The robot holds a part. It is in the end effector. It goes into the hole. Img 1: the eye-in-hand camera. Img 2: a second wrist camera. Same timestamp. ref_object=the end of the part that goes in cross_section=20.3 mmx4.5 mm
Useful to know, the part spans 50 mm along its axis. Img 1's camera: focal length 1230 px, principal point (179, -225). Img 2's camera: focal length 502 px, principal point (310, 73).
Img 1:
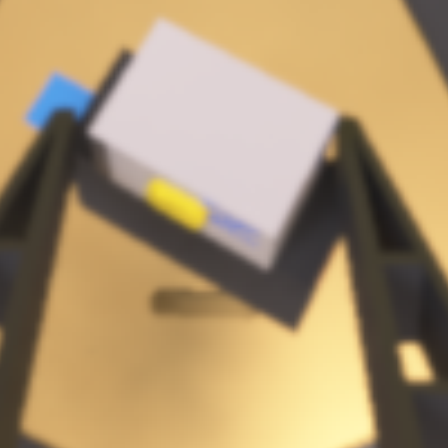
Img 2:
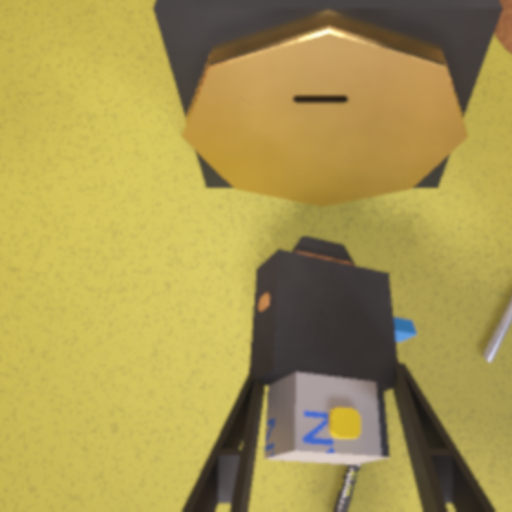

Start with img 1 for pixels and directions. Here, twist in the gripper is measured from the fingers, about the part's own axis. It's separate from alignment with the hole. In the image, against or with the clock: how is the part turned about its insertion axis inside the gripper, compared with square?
with the clock
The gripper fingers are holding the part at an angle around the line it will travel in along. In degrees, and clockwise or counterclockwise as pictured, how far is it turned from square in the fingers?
28 degrees, clockwise
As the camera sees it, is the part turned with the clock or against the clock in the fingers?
with
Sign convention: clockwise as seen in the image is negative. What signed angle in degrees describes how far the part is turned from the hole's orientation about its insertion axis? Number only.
-28
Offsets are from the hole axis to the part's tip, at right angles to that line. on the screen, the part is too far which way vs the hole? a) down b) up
a
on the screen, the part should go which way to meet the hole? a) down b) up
b
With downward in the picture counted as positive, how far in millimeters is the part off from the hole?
+1.9 mm
